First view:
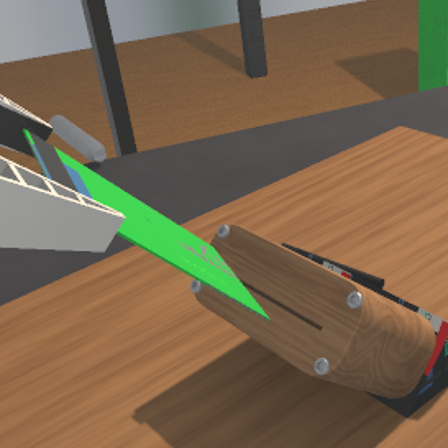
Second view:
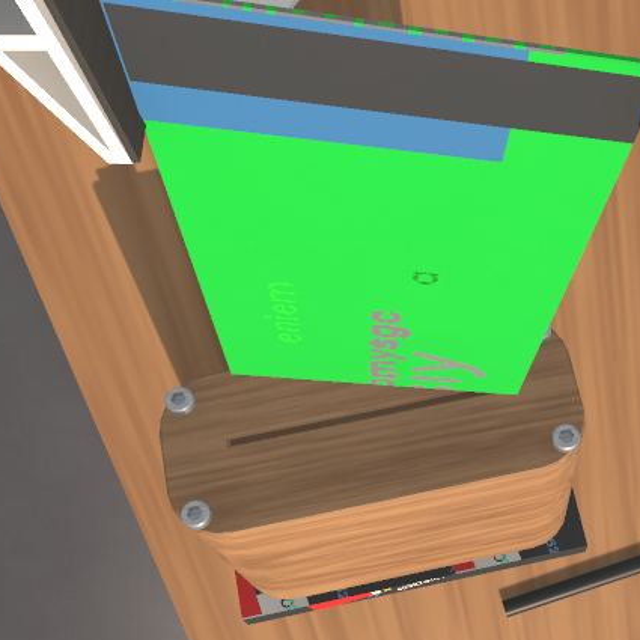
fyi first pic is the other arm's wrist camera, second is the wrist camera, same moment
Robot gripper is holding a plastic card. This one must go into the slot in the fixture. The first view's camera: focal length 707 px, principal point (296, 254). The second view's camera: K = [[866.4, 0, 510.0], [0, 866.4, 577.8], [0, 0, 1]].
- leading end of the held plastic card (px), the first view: (238, 281)
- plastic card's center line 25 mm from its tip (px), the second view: (381, 322)

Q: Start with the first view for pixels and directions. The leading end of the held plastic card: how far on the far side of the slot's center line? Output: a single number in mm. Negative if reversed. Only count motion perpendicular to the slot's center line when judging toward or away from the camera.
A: 5.4

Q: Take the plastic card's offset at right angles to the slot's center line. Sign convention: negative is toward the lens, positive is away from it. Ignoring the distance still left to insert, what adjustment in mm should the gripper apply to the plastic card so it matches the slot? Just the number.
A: -5.4

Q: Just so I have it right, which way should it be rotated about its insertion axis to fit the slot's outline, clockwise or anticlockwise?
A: Anticlockwise

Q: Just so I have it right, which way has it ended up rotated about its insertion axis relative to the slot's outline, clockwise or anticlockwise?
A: Clockwise
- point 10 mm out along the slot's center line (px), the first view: (254, 292)
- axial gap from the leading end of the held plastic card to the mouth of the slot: 14.1 mm

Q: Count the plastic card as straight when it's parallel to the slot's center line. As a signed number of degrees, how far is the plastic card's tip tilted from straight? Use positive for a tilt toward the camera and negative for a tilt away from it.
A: +7°

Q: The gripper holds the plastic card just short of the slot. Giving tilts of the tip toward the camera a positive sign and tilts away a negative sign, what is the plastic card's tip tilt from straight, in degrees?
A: +7°
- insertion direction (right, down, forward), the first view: [0.60, 0.30, 0.74]
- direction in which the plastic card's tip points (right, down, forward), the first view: [0.63, 0.44, 0.64]
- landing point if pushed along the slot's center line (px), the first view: (263, 291)
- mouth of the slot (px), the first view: (271, 299)
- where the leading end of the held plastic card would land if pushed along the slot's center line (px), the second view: (387, 415)

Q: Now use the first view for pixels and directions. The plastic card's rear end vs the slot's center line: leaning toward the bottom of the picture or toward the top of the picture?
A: up

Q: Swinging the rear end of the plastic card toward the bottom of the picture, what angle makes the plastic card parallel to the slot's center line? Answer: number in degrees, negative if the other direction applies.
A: 7
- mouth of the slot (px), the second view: (359, 415)
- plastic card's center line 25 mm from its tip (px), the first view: (189, 251)
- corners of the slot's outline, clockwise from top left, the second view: (233, 437), (483, 387), (484, 392), (234, 443)
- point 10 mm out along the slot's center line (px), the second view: (351, 392)

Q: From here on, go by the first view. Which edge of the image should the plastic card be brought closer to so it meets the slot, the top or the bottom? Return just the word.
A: bottom

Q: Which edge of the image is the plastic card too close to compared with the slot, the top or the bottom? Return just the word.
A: top
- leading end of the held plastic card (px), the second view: (378, 382)
